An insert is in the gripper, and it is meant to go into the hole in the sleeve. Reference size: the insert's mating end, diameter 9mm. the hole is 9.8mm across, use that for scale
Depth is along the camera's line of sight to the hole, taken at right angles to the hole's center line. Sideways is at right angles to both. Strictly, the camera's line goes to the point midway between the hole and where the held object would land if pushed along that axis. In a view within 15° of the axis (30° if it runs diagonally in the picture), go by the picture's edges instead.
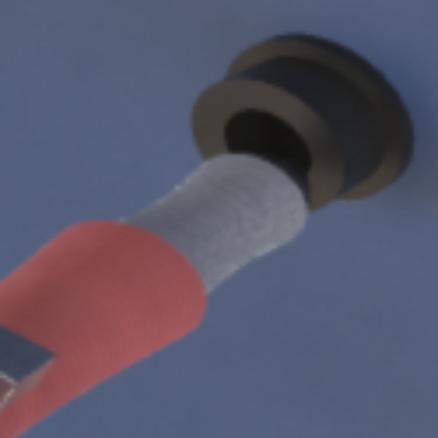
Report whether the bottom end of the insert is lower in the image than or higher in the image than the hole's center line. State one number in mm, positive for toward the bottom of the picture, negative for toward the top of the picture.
4

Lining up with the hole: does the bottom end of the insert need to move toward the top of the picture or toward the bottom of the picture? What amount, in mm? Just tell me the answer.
4 mm up

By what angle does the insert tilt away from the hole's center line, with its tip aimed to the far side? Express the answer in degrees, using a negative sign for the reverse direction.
6

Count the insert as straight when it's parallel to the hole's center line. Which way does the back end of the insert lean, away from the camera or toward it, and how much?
Toward the camera, 6 degrees.

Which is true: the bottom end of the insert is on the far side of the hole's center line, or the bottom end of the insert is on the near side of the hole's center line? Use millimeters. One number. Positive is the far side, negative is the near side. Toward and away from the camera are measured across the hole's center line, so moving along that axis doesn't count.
-2

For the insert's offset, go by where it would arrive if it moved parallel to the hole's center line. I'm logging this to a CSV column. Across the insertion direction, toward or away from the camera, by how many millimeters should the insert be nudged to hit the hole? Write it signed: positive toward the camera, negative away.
-2
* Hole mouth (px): (267, 148)
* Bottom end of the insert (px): (287, 175)
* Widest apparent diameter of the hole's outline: 97 px
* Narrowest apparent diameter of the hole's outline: 64 px
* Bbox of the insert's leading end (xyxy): [265, 157, 309, 193]
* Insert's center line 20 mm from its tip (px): (147, 269)
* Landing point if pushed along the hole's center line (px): (306, 164)
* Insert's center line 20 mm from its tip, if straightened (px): (125, 271)
